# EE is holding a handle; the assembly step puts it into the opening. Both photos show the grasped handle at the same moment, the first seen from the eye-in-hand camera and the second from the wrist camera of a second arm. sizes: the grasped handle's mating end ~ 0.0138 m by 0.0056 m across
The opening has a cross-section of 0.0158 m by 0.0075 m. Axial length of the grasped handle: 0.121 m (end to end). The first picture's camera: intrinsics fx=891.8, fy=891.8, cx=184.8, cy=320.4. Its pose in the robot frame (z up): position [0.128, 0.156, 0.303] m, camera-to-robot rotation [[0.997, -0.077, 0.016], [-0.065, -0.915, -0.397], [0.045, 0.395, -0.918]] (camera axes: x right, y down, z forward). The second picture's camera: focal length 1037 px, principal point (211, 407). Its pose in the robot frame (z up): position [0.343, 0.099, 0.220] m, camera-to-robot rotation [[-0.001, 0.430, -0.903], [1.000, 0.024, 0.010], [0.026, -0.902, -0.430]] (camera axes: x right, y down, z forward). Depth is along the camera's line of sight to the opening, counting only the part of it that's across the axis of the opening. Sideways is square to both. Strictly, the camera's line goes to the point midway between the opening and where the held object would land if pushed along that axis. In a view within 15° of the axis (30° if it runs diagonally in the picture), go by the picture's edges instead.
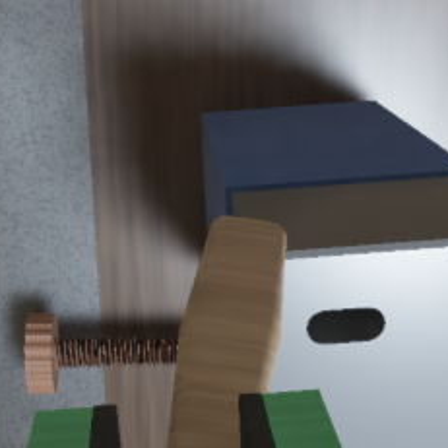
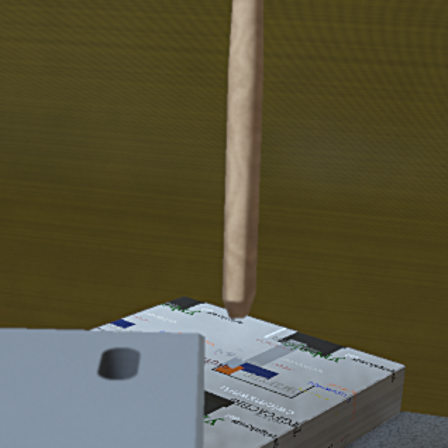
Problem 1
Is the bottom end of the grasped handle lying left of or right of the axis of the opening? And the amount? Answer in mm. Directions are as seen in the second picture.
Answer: Right, 23.3 mm
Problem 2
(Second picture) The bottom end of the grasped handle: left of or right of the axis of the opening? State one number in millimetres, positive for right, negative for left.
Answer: 23.3
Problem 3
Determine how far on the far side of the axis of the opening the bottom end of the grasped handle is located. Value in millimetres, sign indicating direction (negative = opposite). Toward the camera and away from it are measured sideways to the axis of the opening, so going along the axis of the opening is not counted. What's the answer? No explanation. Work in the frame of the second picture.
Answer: 18.3
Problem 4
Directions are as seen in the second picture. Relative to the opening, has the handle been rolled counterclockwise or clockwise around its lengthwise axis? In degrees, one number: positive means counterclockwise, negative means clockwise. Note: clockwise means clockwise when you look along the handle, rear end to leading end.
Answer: -10
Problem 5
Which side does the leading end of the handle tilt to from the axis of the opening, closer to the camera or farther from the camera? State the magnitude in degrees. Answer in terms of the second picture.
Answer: Closer, 9 degrees
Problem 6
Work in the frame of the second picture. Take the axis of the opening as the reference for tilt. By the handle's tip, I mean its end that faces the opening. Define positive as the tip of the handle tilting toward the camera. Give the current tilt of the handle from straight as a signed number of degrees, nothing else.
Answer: 9
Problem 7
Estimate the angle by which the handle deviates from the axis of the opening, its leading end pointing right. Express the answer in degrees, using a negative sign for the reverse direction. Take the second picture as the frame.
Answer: 0
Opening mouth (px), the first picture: (346, 325)
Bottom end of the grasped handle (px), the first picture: (249, 227)
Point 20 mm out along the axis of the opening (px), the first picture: (369, 371)
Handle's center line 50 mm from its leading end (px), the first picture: (228, 343)
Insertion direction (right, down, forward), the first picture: [-0.04, -0.40, 0.92]
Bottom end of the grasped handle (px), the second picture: (238, 314)
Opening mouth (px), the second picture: (119, 363)
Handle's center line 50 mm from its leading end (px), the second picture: (246, 55)
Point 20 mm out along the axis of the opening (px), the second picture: (118, 261)
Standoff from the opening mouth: 3.3 mm
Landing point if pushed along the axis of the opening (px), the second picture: (238, 330)
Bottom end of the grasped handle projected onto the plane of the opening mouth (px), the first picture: (247, 222)
